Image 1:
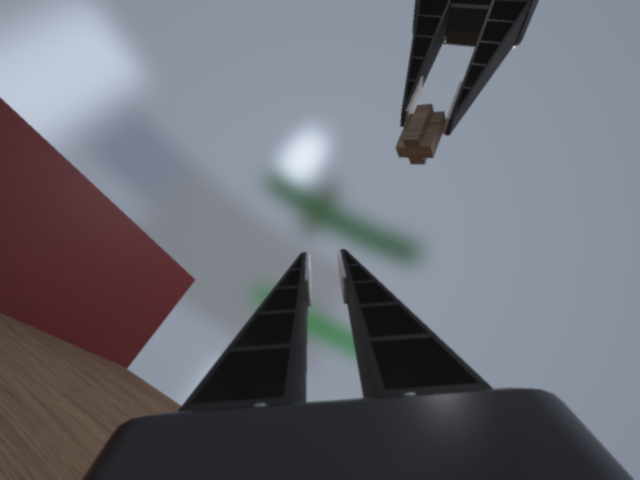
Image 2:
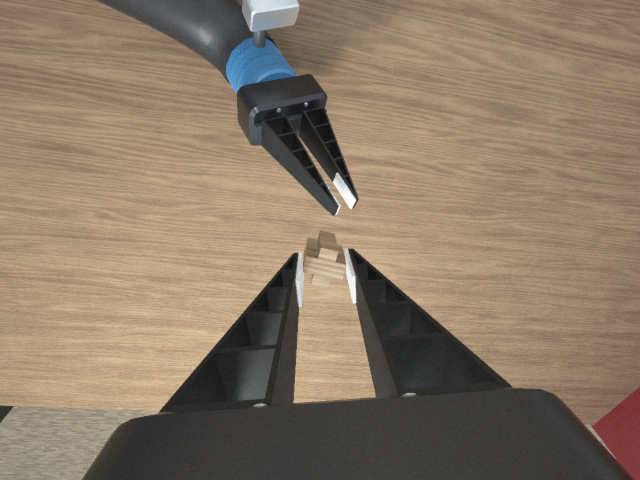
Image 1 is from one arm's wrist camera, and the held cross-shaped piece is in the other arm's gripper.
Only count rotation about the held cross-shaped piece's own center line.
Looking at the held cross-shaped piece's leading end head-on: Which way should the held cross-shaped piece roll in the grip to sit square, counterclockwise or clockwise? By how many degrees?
Clockwise, 18.1°
